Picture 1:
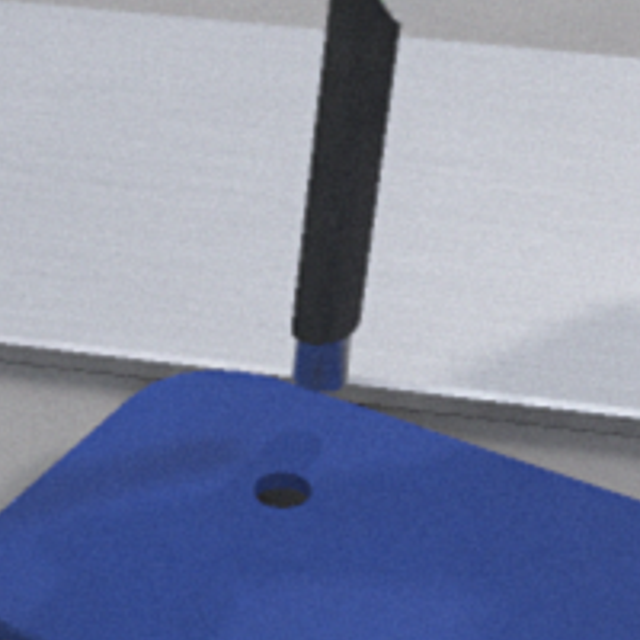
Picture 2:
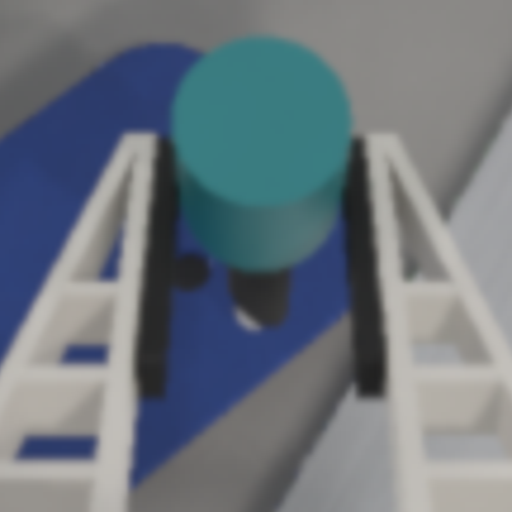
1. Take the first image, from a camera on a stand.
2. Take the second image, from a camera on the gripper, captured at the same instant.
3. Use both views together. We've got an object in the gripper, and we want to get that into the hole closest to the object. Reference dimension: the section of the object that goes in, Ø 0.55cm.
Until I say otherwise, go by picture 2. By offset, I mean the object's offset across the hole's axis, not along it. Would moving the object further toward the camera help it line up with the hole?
No

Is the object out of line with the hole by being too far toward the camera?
Yes

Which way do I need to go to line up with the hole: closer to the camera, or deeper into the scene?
Deeper into the scene.

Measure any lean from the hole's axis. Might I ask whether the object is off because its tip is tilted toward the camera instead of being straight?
No

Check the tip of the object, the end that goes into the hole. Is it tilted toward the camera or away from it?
Away from it

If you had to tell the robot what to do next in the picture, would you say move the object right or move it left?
I'd say move it left.

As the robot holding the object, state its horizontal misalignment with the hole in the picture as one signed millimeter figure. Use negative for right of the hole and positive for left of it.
-8 mm
